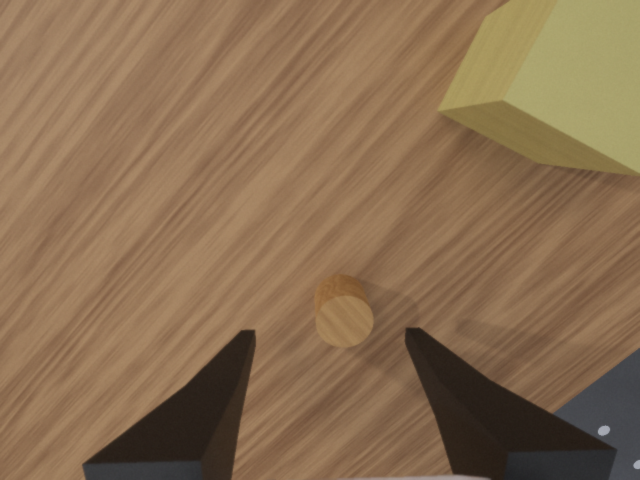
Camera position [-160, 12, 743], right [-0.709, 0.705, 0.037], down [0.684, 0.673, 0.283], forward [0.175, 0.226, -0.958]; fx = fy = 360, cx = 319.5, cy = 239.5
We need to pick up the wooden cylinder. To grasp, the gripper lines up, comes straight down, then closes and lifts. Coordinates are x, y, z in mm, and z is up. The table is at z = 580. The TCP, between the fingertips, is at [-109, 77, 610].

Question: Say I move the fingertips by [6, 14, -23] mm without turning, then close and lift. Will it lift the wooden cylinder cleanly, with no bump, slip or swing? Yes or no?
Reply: No

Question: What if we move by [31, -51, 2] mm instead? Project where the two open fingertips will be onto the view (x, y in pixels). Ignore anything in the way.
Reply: [105, 310] and [265, 308]

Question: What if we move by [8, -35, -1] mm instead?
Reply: [177, 294] and [333, 293]

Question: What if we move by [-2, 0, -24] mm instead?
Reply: [265, 306] and [396, 305]

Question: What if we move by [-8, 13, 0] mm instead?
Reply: [293, 343] and [440, 341]
